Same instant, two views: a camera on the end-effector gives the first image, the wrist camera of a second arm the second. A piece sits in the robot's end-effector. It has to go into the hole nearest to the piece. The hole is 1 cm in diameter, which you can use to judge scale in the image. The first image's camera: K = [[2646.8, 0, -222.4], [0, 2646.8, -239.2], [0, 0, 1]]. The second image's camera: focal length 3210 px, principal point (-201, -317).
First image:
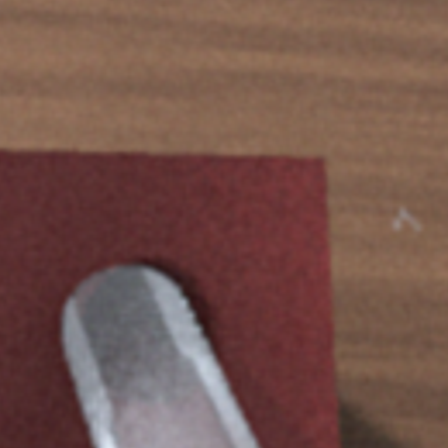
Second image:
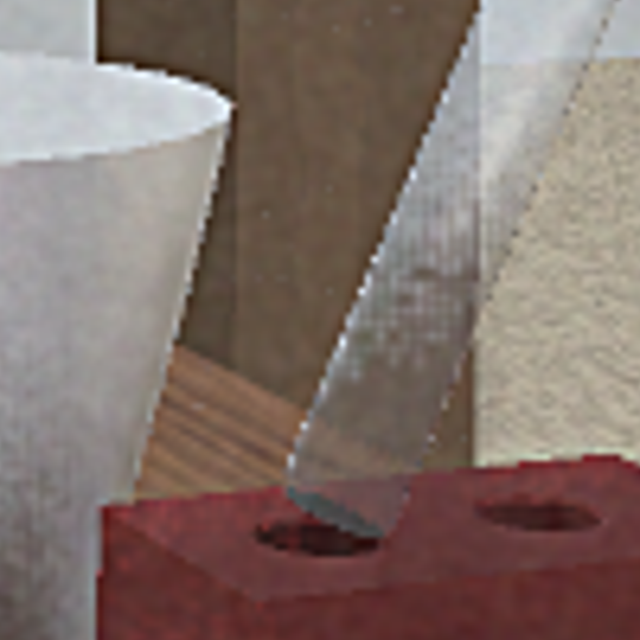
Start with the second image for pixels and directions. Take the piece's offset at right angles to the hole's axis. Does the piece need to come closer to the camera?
No.
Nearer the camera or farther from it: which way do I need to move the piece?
Farther from it.
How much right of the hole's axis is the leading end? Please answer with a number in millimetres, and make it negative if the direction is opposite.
1.0
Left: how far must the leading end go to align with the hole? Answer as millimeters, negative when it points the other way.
1.0
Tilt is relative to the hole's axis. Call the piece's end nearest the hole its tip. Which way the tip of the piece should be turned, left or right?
It should be turned to the right.
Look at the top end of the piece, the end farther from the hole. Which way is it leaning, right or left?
Right
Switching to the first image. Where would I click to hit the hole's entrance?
(150, 333)
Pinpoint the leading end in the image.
(125, 326)
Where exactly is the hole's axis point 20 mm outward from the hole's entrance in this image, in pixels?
(241, 319)
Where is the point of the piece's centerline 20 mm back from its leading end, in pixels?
(164, 422)
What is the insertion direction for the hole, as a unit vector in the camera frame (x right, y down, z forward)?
[-0.16, 0.25, 0.96]
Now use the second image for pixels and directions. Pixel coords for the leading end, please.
(333, 512)
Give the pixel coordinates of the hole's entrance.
(320, 536)
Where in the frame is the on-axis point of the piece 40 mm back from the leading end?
(531, 44)
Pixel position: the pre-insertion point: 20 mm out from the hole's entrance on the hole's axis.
(322, 285)
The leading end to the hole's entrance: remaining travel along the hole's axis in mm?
2.6 mm
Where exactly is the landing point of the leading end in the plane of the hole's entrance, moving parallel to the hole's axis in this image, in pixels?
(333, 545)
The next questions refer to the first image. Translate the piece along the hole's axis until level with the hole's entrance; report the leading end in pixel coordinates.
(115, 327)
